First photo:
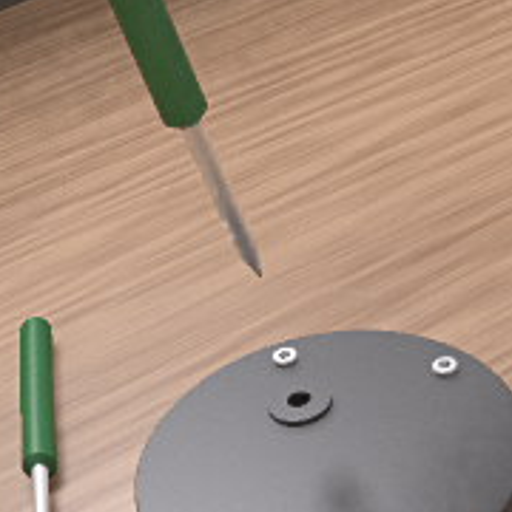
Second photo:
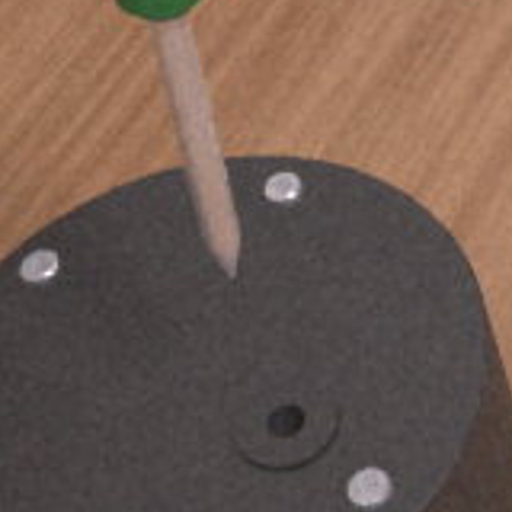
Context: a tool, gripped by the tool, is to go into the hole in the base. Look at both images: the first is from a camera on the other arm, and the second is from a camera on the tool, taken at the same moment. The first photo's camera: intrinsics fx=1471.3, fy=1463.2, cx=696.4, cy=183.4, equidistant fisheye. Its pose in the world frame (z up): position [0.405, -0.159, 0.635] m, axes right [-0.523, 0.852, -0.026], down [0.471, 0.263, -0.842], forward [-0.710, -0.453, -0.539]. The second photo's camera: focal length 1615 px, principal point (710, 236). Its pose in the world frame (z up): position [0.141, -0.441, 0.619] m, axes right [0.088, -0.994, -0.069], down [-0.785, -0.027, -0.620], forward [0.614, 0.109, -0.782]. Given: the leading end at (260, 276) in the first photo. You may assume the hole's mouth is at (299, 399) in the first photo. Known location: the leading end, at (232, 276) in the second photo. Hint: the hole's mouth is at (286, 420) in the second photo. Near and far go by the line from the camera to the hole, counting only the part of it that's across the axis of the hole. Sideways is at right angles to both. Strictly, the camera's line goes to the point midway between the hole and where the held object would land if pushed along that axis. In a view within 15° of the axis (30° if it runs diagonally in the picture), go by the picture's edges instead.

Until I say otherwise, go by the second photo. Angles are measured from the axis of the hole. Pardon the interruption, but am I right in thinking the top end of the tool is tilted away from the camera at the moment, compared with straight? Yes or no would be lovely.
Yes
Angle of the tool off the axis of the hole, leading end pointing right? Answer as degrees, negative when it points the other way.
-9
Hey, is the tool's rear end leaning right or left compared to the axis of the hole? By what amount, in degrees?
right, 9°
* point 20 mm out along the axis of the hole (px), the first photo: (281, 326)
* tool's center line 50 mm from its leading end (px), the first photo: (169, 77)
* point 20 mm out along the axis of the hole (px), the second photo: (243, 338)
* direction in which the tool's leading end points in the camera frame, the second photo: [-0.02, 0.73, 0.68]
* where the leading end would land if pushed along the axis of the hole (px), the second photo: (303, 418)
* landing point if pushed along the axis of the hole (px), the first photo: (289, 397)
